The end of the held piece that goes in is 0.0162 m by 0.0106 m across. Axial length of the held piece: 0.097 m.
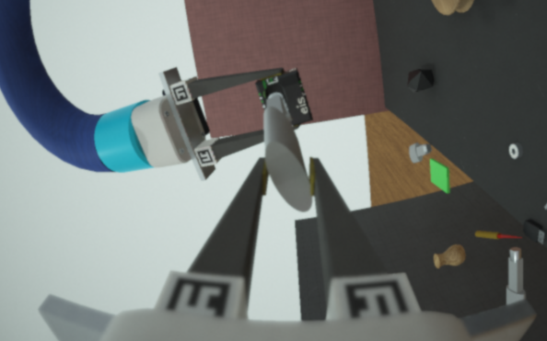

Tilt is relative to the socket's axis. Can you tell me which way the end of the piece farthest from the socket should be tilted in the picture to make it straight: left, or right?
Left
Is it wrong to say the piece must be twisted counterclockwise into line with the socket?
Yes
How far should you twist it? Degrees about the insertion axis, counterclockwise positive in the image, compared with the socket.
-5
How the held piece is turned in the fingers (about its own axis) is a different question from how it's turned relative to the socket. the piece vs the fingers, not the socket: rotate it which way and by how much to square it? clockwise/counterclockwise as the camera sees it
clockwise, 23°
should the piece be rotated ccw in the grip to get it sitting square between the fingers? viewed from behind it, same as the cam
no
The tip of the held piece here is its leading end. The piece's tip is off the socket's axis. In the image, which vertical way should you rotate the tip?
Down
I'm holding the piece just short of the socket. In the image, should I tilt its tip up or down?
Down
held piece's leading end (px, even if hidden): (277, 103)
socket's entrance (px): (276, 96)
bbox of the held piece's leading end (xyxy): [268, 92, 286, 113]
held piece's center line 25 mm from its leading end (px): (279, 116)
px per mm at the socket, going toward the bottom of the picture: 1.3
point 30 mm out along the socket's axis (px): (273, 106)
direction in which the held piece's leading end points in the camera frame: [-0.09, -0.29, 0.95]
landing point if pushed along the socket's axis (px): (278, 99)
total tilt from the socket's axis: 8°
